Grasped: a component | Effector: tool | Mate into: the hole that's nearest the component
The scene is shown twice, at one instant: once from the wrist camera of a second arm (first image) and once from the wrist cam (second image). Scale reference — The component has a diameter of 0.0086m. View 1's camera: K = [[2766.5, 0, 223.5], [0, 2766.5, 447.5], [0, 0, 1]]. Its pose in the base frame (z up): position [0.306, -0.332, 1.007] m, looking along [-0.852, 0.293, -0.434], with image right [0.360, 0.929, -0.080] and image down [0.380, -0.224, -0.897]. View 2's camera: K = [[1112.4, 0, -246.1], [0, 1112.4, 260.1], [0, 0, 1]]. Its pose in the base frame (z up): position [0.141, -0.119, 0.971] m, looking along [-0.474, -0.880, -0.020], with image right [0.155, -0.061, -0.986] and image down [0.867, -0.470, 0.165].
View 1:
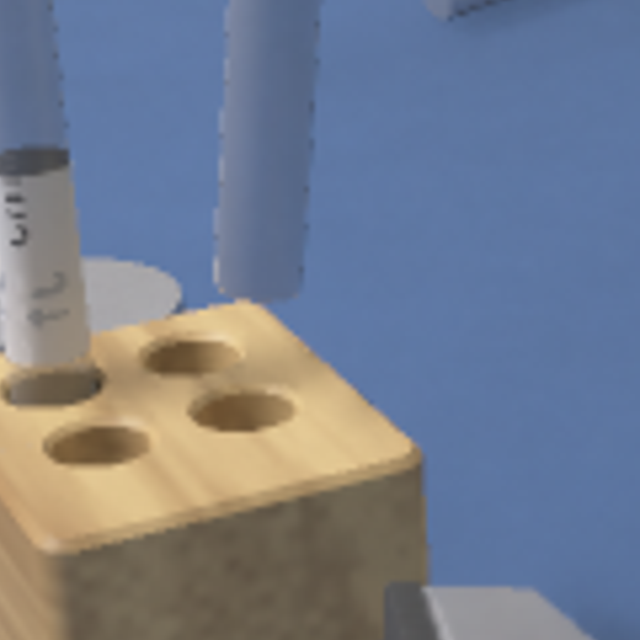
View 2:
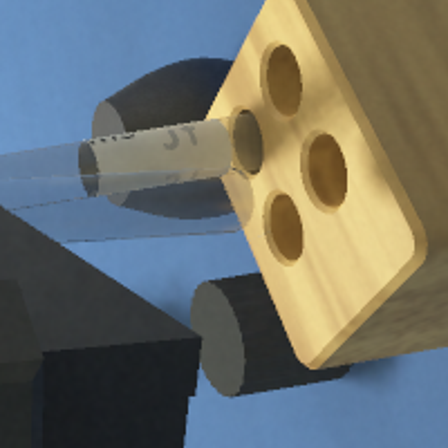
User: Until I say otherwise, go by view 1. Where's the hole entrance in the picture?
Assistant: [244, 407]

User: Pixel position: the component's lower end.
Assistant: [257, 290]

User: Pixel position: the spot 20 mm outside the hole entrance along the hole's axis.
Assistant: [228, 218]

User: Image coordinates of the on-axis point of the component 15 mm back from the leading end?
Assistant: [266, 138]

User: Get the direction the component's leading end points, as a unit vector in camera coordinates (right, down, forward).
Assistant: [-0.05, 0.93, 0.35]

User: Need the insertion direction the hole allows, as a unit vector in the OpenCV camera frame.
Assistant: [0.08, 0.90, 0.43]

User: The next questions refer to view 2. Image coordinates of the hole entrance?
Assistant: [323, 171]

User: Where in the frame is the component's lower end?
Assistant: [236, 199]

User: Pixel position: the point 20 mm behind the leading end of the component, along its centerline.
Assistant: [92, 207]

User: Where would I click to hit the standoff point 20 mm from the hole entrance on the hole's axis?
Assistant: [176, 196]

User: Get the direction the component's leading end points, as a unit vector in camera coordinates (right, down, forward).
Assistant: [0.99, -0.06, 0.14]

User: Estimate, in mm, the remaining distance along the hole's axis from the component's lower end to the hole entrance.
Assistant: 13.2 mm

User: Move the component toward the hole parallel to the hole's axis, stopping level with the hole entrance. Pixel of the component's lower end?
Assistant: [335, 183]

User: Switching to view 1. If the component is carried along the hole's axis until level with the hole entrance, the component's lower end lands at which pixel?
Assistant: [267, 414]

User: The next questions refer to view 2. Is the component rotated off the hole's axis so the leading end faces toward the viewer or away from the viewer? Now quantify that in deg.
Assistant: 7 degrees away

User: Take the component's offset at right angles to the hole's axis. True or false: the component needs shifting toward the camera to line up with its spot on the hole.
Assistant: False

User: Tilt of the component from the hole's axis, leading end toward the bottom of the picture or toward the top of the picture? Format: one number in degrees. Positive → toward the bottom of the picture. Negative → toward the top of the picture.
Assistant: +6
